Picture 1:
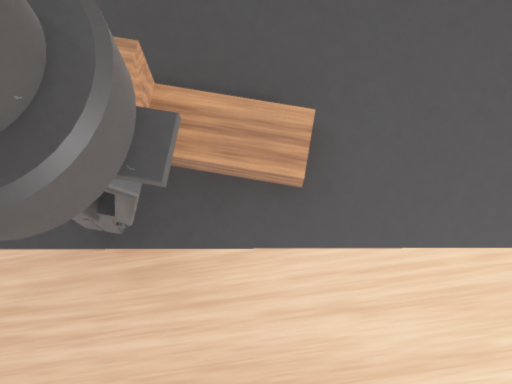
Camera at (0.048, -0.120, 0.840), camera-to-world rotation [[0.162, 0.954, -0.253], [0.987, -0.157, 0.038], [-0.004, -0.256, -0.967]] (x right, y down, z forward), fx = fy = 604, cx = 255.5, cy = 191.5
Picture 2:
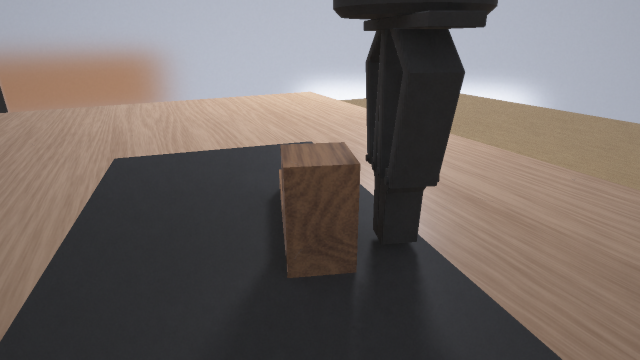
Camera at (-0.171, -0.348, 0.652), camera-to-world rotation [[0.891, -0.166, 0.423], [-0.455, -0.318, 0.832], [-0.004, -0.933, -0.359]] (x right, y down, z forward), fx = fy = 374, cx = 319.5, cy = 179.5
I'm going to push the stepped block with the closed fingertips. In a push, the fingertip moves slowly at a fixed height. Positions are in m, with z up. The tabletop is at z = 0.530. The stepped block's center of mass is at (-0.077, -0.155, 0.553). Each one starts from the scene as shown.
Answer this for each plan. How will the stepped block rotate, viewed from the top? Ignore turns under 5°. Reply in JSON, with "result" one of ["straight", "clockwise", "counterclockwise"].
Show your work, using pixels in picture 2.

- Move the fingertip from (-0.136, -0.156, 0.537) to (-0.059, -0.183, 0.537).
Center of mass: (312, 203)
Path: (223, 248) to (361, 238)
Looking along the push, its line passes 0.021 m right of the center of mass.
Pushing on the right turns it counterclockwise.
Answer: {"result": "counterclockwise"}

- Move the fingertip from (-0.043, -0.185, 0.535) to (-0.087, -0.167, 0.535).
Center of mass: (312, 203)
Path: (385, 236) to (308, 240)
Looking along the push, its line passes 0.015 m left of the center of mass.
Pushing on the left turns it clockwise.
Answer: {"result": "clockwise"}

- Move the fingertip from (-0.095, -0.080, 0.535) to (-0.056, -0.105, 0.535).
Center of mass: (312, 203)
Path: (251, 193) to (310, 195)
Looking along the push, its line passes 0.053 m left of the center of mass.
Pushing on the left turns it clockwise.
Answer: {"result": "clockwise"}
